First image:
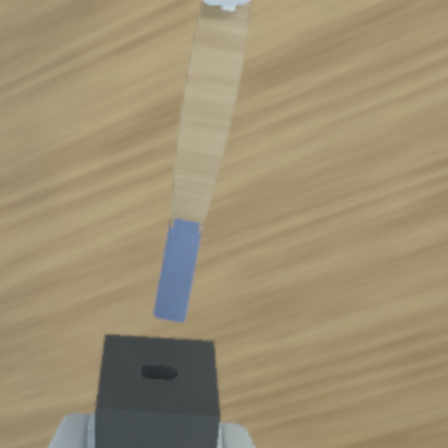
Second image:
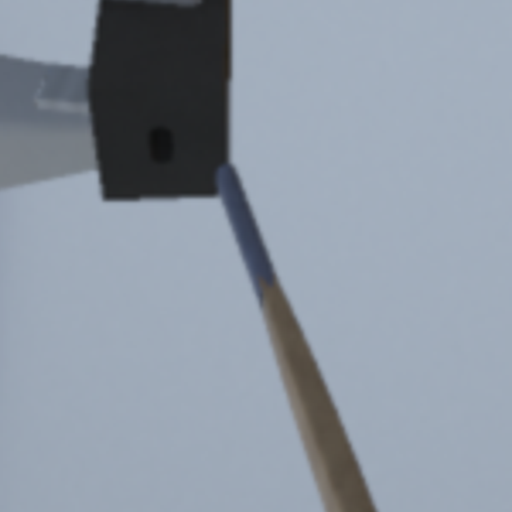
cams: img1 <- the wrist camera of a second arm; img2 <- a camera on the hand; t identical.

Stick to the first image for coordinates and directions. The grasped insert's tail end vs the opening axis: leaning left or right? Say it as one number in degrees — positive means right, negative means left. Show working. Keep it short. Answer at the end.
Tip at (169, 317)
30 mm back along its center line: (213, 76)
If it were straight, that would be at (183, 90)
The difference has a component of 30.3 px right
At about 8.9 px/mm, that's 30.3 / 8.9 = 3.4 mm
Its tail end leans asin(3.4 / 30) = 7° that way, so its tip points left
Final answer: 7
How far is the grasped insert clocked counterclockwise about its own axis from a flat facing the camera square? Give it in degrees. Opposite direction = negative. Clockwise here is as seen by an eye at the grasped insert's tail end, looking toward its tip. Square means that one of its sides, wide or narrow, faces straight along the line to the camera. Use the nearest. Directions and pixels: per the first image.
6
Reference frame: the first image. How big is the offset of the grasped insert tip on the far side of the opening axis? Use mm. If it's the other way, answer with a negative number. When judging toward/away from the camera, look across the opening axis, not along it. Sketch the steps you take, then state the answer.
The first image: tip at (169, 317), opening at (158, 372)
The second image: tip at (226, 177), opening at (161, 145)
Let g be the gap along the axis, d the offset away from the first image's camera, and s the offset to the right in the first image
s ≈ 0.8 mm
In the first image it looks 6.2 mm out along the axis: 0.71 g + 0.7 d = 6.2
In the second image it looks 5.6 mm across the axis (right is positive): 1.0 d + 0.08 s = 5.6
Solving: g = 3.3 mm, d = 5.5 mm
Final answer: 5.5
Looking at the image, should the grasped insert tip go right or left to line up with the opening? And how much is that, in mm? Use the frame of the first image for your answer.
Left, 0.8 mm
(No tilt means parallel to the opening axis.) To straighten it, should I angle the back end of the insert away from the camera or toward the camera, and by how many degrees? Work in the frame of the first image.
Toward the camera, 17 degrees
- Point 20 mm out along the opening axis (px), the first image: (167, 224)
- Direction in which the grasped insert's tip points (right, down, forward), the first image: [-0.17, 0.98, 0.06]
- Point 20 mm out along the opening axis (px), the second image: (148, 338)
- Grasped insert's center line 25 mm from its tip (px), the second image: (324, 442)
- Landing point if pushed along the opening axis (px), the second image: (226, 151)
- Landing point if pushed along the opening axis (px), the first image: (167, 338)
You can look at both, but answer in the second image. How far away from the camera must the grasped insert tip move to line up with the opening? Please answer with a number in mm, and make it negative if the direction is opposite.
-0.6
